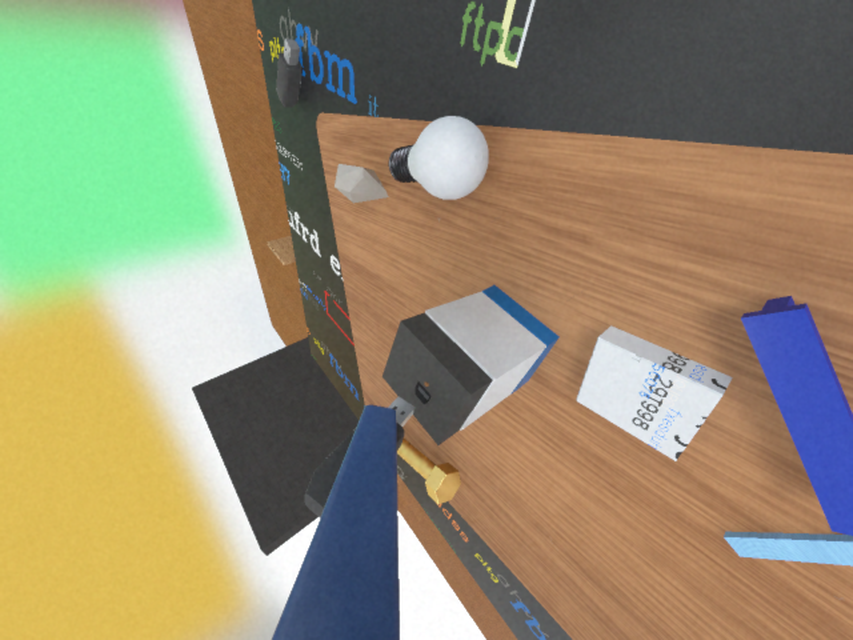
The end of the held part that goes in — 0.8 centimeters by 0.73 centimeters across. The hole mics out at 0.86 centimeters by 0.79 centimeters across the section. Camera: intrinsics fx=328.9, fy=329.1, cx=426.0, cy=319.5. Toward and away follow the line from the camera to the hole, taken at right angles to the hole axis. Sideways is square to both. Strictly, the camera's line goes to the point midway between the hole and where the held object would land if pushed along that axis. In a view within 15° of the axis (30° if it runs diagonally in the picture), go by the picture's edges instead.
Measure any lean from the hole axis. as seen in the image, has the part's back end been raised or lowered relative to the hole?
it's been lowered.
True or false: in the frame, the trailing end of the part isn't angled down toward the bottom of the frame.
False
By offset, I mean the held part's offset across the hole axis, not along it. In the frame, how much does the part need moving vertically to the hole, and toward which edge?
1 mm, toward the top edge
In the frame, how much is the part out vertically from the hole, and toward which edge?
1 mm, toward the bottom edge
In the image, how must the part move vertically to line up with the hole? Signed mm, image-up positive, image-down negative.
+1 mm
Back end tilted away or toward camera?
toward
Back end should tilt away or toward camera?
away
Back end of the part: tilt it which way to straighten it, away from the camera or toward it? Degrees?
Away from the camera, 7°
